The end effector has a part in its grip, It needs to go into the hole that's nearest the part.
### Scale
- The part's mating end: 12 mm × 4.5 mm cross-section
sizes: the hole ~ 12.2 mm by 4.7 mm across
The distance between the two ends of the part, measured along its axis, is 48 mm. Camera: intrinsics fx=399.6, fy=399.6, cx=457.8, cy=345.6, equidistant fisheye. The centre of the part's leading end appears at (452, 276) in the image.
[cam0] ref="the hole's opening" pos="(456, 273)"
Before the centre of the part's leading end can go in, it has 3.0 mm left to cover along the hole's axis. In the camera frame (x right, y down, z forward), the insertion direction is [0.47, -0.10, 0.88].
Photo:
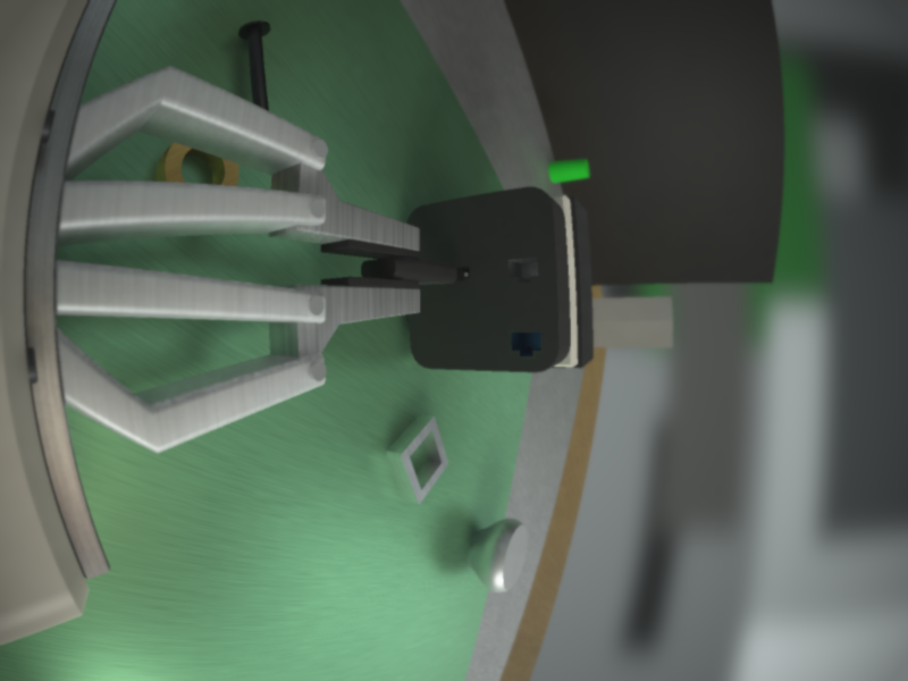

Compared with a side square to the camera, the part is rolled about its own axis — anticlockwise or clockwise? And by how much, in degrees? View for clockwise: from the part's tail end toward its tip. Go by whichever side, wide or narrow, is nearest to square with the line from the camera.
8.3° anticlockwise
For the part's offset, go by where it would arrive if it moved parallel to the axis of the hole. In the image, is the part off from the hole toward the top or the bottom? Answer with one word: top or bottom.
bottom
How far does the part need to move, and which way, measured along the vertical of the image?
2 mm toward the top
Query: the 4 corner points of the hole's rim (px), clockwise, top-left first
(443, 268), (469, 266), (469, 277), (443, 279)
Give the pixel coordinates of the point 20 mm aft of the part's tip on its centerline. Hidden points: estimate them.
(426, 273)
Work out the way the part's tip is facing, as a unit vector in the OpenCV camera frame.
[0.47, -0.10, 0.88]
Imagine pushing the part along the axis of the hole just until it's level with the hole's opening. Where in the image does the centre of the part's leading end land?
(455, 276)
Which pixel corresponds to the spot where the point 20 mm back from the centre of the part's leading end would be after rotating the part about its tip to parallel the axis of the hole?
(425, 273)
